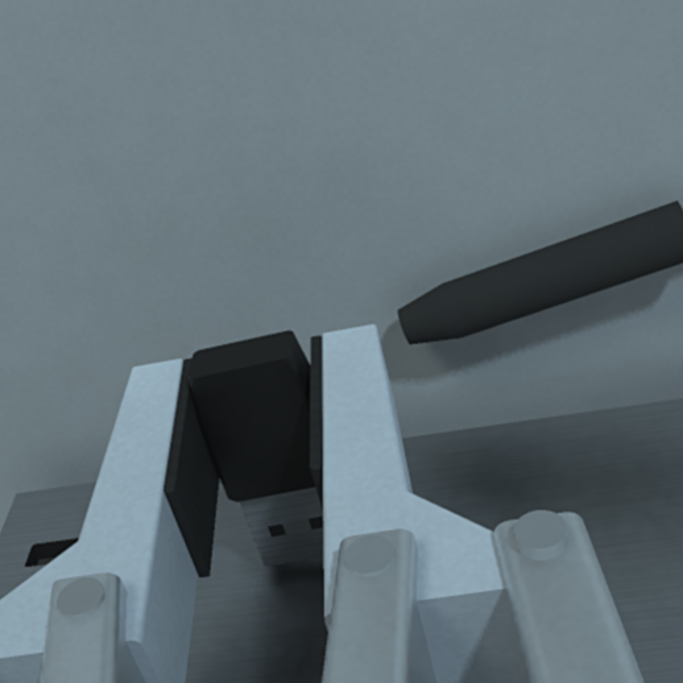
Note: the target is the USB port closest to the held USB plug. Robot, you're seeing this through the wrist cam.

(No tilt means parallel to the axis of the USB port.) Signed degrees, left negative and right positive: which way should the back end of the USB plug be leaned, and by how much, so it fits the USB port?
+3.5°
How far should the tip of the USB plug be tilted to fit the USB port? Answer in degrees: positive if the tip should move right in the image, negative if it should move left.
-3.5°
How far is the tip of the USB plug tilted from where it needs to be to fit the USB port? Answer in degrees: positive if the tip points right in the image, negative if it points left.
+3.5°
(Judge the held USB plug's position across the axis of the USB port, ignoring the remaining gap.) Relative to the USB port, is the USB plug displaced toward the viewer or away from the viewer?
Toward the viewer
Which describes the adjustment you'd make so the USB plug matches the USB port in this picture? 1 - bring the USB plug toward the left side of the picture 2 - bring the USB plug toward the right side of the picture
1
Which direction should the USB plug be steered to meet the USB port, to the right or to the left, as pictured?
It should be steered to the left.
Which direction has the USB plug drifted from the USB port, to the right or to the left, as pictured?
It has drifted to the right.
